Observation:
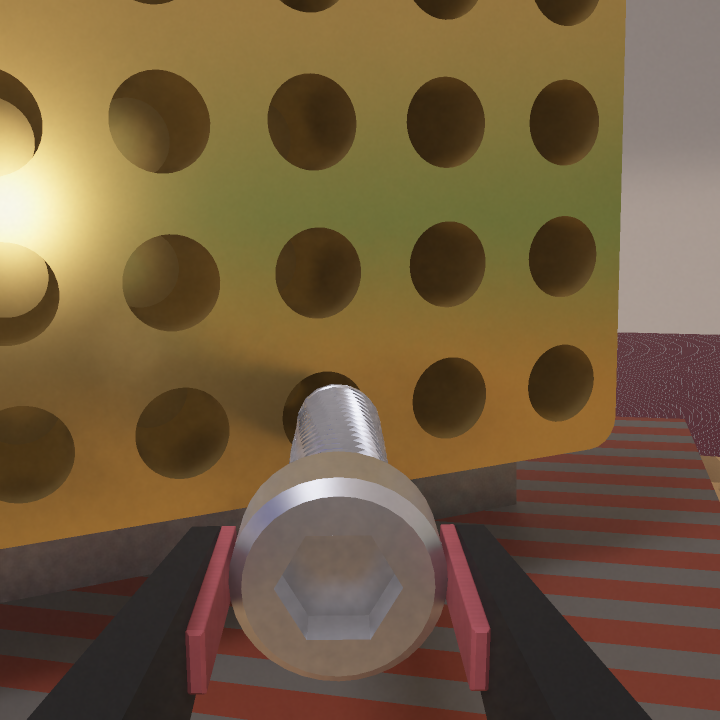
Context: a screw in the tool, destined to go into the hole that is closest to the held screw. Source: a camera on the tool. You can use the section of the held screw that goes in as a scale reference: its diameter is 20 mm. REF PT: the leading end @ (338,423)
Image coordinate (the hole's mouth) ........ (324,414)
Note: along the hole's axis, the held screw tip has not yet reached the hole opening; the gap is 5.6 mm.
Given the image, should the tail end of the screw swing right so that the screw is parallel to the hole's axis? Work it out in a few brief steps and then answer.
Leading end at (338,423)
50 mm back along its center line: (338,498)
If it were straight, that would be at (435,486)
The difference has a component of 90.4 px left
At about 5.07 px/mm, that's 90.4 / 5.07 = 17.8 mm
Its tail end leans asin(17.8 / 50) = 21° that way, so its leading end points right
Final answer: Yes
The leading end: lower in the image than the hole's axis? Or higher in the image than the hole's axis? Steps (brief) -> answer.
Leading end at (338,423), hole at (324,414)
Gap along the axis ≈ 5.6 mm
Pushed straight in, it lands at (329,418)
Its miss has a component of 3.7 px down in the image
Scale that way ≈ 4.0 px/mm
Offset = 3.7 / 4.0 = 0.9 mm
Final answer: Lower
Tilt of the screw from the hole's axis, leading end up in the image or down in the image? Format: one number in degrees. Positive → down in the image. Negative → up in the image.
-1
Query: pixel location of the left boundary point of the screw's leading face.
(300,423)
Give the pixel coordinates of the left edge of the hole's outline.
(282,418)
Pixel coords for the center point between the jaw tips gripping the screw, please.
(338,549)
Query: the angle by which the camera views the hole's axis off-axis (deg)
24
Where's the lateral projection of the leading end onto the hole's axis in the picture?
(333,420)
